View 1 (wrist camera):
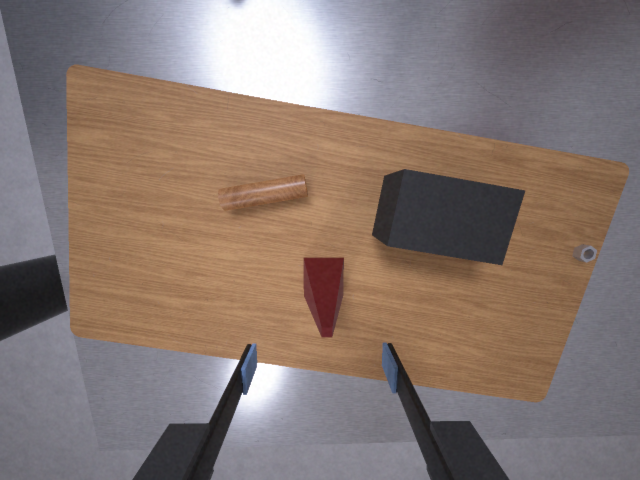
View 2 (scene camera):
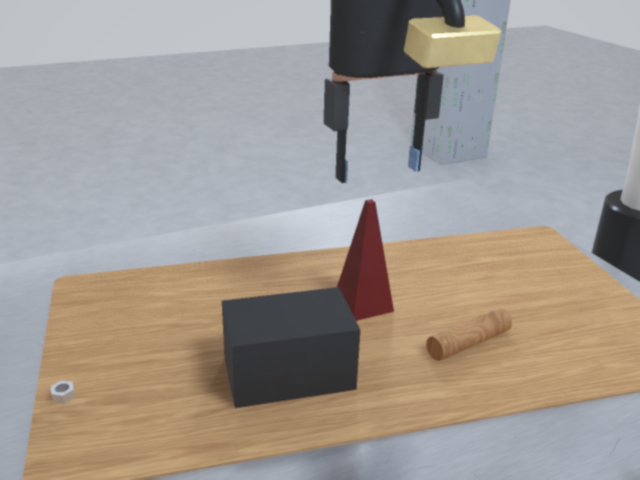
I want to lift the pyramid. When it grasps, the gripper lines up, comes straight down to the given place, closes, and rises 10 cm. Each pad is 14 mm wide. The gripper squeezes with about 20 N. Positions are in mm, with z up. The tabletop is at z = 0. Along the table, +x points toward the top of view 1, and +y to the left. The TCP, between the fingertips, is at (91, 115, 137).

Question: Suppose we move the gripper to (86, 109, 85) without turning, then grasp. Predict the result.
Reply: It's held firmly, and lifts cleanly.
